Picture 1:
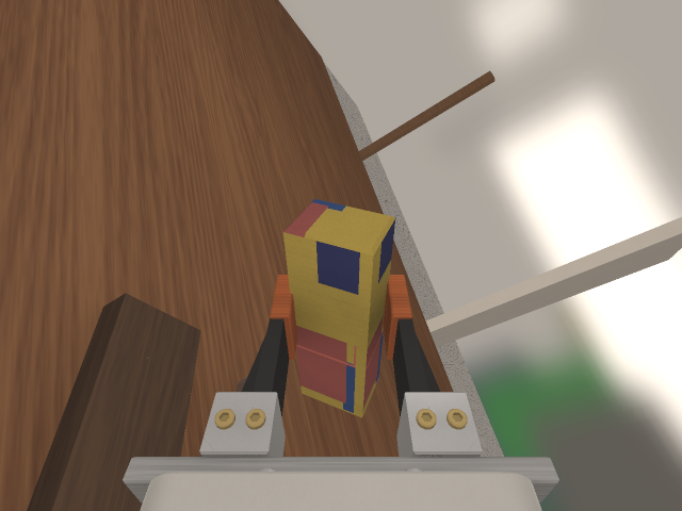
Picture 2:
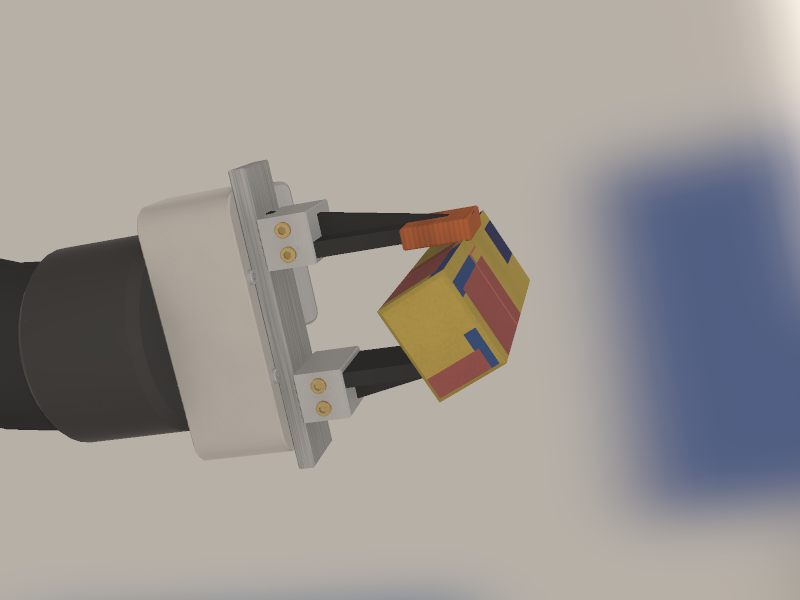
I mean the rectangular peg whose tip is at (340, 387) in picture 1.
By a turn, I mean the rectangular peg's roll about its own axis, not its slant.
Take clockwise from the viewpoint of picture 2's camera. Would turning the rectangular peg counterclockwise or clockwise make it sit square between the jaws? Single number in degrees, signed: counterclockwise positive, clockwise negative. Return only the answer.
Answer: -24

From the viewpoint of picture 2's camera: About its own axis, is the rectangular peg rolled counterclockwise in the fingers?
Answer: Yes

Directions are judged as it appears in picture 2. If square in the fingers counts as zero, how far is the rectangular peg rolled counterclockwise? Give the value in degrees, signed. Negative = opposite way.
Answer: 24

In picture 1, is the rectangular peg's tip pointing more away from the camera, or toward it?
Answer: Away
